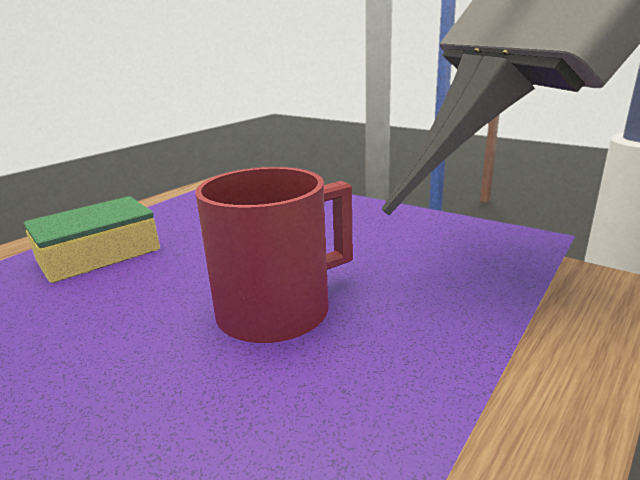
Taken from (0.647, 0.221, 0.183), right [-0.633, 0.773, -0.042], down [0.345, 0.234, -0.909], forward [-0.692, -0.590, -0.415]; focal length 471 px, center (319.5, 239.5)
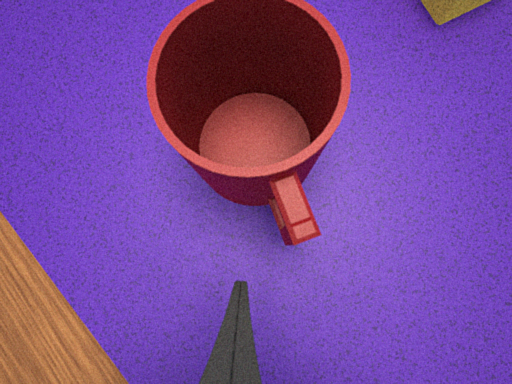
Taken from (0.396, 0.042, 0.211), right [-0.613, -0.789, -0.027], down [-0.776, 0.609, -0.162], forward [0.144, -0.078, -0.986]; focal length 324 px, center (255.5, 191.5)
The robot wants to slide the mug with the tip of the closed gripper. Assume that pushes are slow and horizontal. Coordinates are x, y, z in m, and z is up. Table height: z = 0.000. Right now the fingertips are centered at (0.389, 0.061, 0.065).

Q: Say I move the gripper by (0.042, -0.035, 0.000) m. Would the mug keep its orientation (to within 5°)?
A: Yes.
